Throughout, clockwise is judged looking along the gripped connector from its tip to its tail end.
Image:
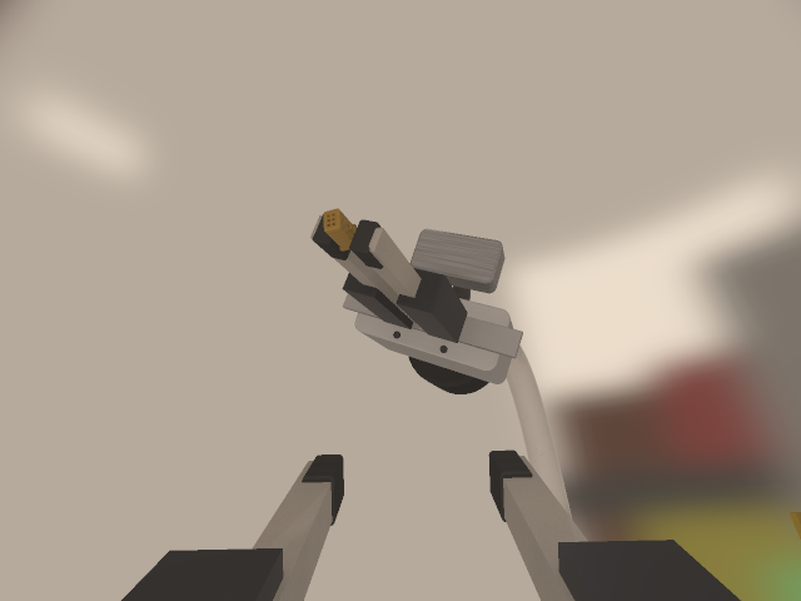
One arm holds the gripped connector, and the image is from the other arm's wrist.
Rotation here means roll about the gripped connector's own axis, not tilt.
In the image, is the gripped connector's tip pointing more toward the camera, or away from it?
toward
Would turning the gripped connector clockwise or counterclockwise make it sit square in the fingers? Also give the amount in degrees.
26° clockwise
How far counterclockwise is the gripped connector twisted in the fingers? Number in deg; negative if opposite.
26
